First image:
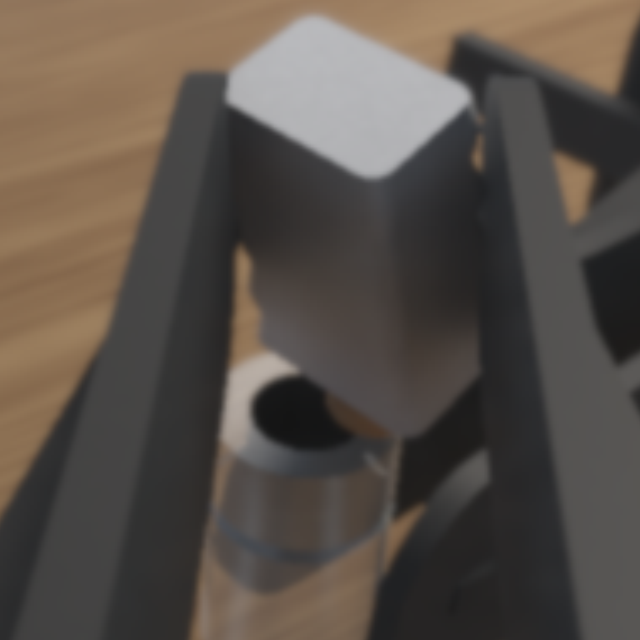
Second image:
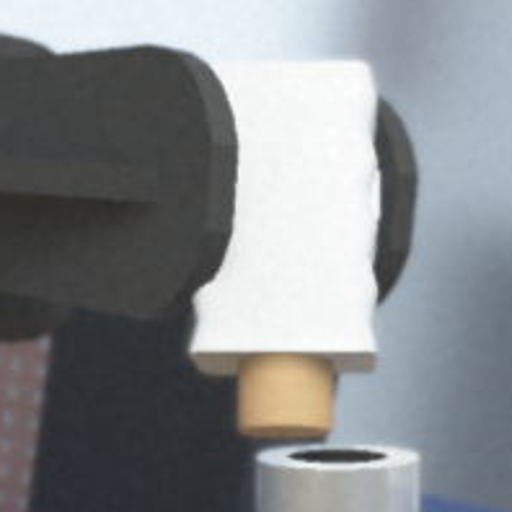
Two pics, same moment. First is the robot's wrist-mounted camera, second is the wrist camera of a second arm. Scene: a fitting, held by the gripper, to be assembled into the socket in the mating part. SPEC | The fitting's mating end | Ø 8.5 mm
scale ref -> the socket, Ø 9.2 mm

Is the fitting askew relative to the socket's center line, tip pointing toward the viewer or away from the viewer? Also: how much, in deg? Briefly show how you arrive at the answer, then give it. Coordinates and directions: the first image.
If it were straight, the fitting would be seen about 50° from end-on
It's seen about 38° from end-on
Its back end leans 50 - 38 = 12° toward the viewer, so its tip points away from the viewer
So: Away, 12°
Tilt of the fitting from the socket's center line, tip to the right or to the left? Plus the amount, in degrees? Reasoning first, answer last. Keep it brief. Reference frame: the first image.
Tip at (381, 393)
30 mm back along its center line: (342, 103)
If it were straight, that would be at (420, 49)
The difference has a component of 72.6 px to the left
At about 15.01 px/mm, that's 72.6 / 15.01 = 4.8 mm
Its back end leans asin(4.8 / 30) = 9° that way, so its tip points to the right
So: Right, 9°
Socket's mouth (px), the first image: (307, 410)
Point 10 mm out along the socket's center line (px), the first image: (316, 306)
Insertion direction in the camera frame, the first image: [-0.09, 0.89, 0.44]
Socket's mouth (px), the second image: (337, 456)
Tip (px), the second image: (285, 432)
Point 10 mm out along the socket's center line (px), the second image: (337, 344)
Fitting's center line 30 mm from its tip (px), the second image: (286, 97)
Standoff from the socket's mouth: 2.6 mm
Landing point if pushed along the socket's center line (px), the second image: (286, 461)
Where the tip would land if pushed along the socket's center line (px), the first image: (378, 419)
